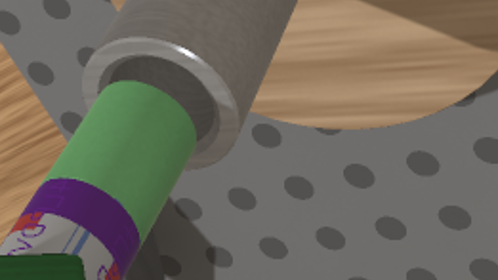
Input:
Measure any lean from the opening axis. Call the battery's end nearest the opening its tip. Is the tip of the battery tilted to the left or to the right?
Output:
The tip is tilted to the right.
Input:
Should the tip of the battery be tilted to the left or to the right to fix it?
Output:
The tip should be tilted to the left.
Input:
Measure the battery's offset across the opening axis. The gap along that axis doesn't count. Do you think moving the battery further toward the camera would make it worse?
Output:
No
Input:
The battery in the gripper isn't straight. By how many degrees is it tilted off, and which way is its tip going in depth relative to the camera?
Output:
5.0°, tip toward the camera
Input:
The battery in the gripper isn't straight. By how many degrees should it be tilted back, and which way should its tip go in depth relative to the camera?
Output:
5.0°, tip away from the camera
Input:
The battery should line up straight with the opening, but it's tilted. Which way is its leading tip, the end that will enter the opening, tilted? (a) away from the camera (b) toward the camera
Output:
b
